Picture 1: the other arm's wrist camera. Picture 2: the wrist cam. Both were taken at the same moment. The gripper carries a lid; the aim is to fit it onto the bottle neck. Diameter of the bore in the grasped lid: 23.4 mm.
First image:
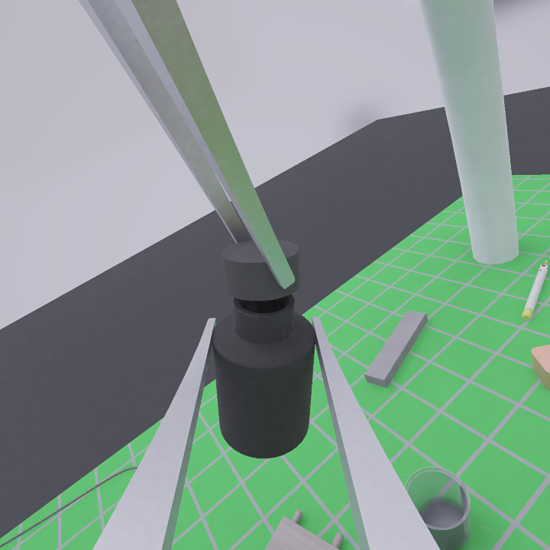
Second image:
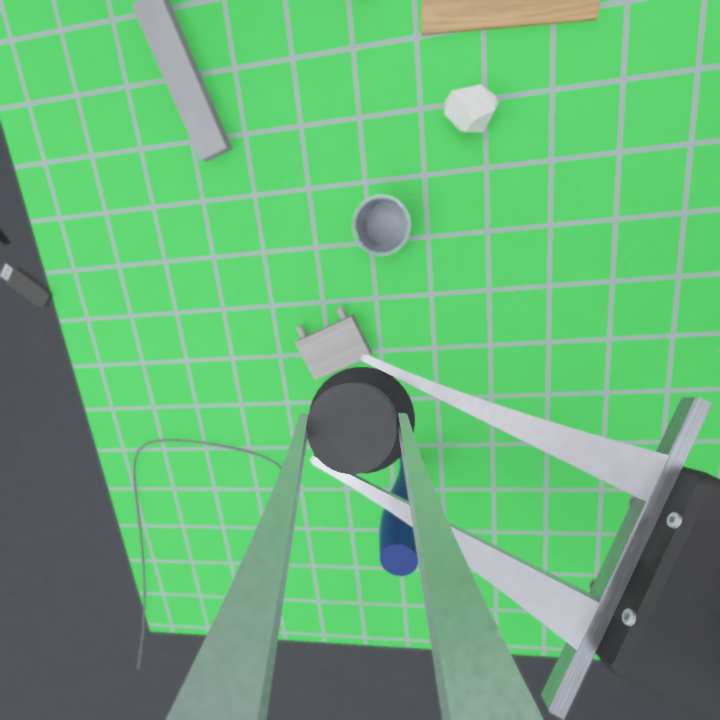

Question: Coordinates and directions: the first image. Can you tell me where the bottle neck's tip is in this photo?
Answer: (263, 299)
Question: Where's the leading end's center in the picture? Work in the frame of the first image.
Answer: (262, 285)
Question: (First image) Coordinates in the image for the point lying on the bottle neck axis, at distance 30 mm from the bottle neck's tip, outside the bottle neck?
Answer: (263, 216)
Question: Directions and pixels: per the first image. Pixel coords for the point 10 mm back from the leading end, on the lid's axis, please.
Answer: (260, 258)
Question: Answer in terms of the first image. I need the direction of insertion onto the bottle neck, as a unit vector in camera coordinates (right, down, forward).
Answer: [-0.01, 0.89, 0.46]
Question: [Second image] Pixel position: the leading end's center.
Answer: (356, 424)
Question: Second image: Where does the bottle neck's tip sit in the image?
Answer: (362, 424)
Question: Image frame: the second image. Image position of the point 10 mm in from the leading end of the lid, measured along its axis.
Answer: (352, 427)
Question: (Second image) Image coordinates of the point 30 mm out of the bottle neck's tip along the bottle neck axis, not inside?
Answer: (364, 436)
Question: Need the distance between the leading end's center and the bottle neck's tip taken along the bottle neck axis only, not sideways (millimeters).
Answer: 4.4
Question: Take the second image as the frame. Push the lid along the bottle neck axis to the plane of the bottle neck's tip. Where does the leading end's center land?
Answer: (356, 422)
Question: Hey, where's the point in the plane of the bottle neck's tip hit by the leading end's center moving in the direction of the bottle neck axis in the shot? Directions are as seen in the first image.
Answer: (262, 296)
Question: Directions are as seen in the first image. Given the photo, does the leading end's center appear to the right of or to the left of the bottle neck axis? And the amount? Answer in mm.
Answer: 0.4 mm left
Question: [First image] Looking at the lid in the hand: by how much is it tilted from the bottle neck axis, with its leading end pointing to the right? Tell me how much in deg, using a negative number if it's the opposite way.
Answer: 3
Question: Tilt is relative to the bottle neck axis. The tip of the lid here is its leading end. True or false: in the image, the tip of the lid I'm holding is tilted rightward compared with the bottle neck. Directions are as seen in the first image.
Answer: True
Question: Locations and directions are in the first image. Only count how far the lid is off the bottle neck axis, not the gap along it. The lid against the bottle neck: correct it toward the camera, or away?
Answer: toward the camera
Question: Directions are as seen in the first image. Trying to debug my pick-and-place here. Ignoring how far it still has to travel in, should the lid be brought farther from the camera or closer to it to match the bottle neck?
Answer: Closer
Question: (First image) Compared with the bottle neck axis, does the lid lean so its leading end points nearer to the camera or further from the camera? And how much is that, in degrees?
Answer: 7° nearer
